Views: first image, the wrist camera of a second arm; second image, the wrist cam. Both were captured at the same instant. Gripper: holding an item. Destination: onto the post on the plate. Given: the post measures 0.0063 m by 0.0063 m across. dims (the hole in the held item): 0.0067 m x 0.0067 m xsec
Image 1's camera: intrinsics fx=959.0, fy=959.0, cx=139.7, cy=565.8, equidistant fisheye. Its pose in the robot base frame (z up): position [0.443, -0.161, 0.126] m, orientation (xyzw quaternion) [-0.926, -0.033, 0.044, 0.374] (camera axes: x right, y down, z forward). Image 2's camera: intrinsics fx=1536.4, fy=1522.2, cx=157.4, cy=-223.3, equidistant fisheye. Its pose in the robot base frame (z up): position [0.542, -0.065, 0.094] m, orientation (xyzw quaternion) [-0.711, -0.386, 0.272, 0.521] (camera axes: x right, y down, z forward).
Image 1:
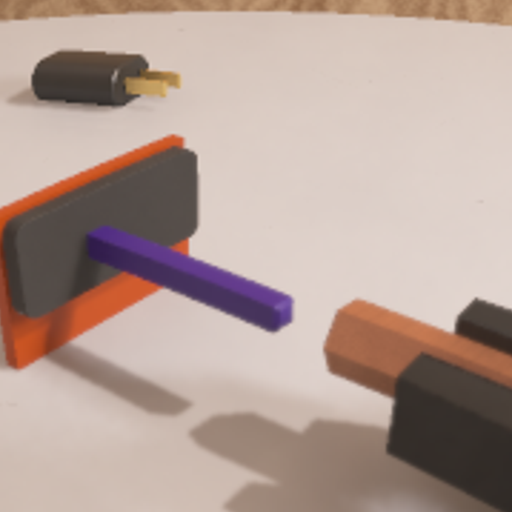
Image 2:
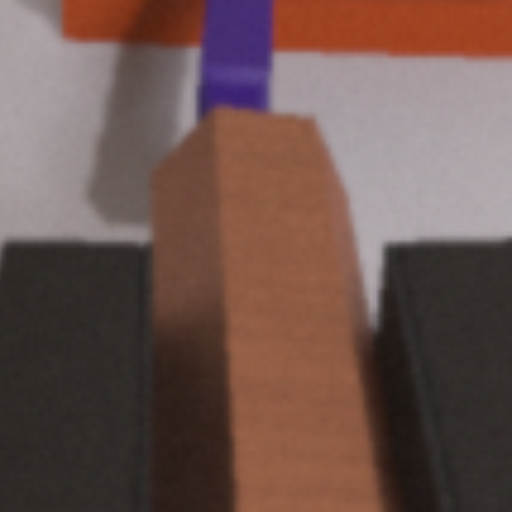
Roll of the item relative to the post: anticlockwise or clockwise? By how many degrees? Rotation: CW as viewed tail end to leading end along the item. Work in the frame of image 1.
clockwise, 7 degrees
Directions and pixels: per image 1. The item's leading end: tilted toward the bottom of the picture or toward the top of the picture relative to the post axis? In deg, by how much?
down, 2 degrees
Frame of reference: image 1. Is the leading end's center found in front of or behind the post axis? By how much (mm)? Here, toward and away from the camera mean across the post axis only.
behind, 1.5 mm
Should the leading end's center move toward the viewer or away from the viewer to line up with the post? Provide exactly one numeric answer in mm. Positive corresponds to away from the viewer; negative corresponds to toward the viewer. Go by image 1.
-1.5
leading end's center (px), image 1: (341, 334)
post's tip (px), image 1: (286, 316)
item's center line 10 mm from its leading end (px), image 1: (387, 352)
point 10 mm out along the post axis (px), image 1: (327, 334)
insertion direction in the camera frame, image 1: [-0.72, -0.47, 0.51]
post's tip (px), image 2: (233, 104)
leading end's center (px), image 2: (249, 181)
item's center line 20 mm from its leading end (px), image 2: (263, 339)
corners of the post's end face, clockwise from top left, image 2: (203, 76), (264, 79), (262, 131), (201, 128)
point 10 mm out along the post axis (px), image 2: (228, 165)
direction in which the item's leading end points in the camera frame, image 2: [0.00, -0.32, 0.95]
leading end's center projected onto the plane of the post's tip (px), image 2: (253, 105)
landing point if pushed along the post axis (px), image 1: (291, 313)
